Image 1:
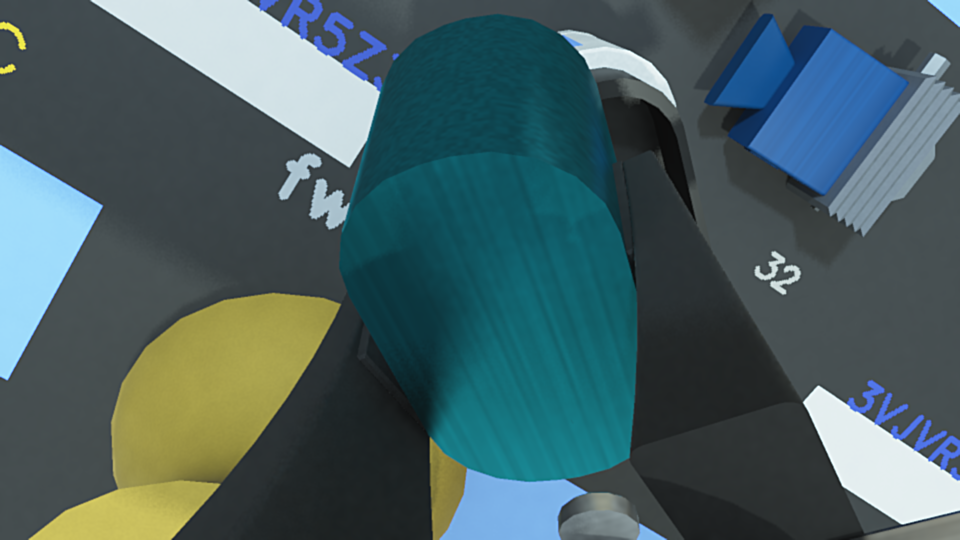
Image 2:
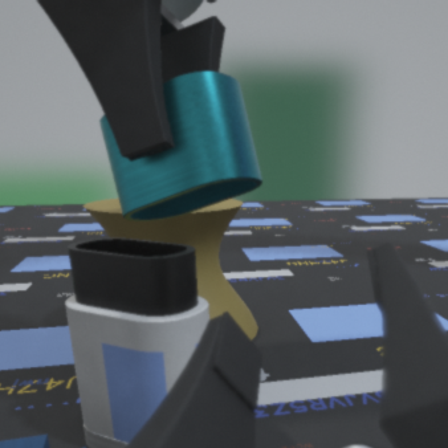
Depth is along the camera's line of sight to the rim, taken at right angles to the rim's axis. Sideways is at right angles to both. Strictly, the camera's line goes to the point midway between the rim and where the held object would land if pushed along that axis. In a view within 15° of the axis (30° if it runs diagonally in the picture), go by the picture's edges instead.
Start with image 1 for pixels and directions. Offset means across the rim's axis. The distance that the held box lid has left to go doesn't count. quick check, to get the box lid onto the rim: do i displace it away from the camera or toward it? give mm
away from the camera, 18 mm
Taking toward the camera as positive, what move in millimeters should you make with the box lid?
-18 mm
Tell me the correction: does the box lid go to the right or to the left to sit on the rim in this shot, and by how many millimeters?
To the right, 14 millimeters
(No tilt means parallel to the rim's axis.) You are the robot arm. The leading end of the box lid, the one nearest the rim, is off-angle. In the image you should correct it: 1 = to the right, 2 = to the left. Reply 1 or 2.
2
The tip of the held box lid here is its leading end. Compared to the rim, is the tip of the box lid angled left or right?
Right.
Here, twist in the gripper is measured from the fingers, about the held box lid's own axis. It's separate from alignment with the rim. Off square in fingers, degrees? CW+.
+11.1°
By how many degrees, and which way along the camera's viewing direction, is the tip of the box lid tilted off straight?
17.5° toward the camera
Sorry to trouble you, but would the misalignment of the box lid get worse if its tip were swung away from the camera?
No
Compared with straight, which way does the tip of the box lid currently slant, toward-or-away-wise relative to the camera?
Toward the camera
